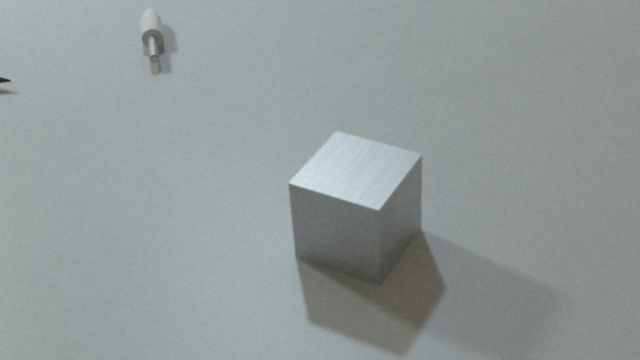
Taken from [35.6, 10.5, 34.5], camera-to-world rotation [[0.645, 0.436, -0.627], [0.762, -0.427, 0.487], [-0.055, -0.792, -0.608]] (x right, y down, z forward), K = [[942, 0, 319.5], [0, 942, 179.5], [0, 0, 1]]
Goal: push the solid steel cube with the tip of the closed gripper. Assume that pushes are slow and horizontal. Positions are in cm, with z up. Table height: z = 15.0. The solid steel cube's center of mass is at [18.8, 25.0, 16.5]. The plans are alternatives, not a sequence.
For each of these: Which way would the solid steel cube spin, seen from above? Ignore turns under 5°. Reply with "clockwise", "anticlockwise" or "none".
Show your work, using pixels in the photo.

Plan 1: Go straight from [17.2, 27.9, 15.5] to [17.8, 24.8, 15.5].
Center of mass: [357, 206]
Path: [392, 168] to [333, 217]
Looking along the push, its line passes 1.0 cm right of the center of mass.
Pushing on the right turns it counterclockwise.
Answer: anticlockwise

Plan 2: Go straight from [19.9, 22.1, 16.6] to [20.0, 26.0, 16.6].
Center of mass: [357, 206]
Path: [306, 265] to [412, 205]
Looking along the push, its line passes 1.2 cm right of the center of mass.
Pushing on the right turns it counterclockwise.
Answer: anticlockwise

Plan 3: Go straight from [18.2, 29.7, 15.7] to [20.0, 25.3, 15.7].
Center of mass: [357, 206]
Path: [451, 154] to [395, 239]
Looking along the push, its line passes 1.3 cm left of the center of mass.
Pushing on the left turns it clockwise.
Answer: clockwise

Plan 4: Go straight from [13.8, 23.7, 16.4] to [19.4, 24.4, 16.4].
Center of mass: [357, 206]
Path: [229, 155] to [358, 225]
Looking along the push, its line passes 0.6 cm right of the center of mass.
Pushing on the right turns it counterclockwise.
Answer: anticlockwise

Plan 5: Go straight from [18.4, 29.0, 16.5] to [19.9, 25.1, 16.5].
Center of mass: [357, 206]
Path: [442, 145] to [385, 220]
Looking along the push, its line passes 1.1 cm left of the center of mass.
Pushing on the left turns it clockwise.
Answer: clockwise

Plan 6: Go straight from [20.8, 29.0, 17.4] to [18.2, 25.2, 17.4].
Center of mass: [357, 206]
Path: [500, 154] to [349, 169]
Looking along the push, its line passes 0.6 cm right of the center of mass.
Pushing on the right turns it counterclockwise.
Answer: anticlockwise

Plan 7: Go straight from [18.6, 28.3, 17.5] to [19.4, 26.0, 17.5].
Center of mass: [357, 206]
Path: [430, 132] to [396, 175]
Looking along the push, its line passes 1.0 cm left of the center of mass.
Pushing on the left turns it clockwise.
Answer: clockwise

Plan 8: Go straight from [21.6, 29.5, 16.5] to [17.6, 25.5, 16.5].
Center of mass: [357, 206]
Path: [529, 182] to [343, 180]
Looking along the push, its line passes 1.2 cm right of the center of mass.
Pushing on the right turns it counterclockwise.
Answer: anticlockwise
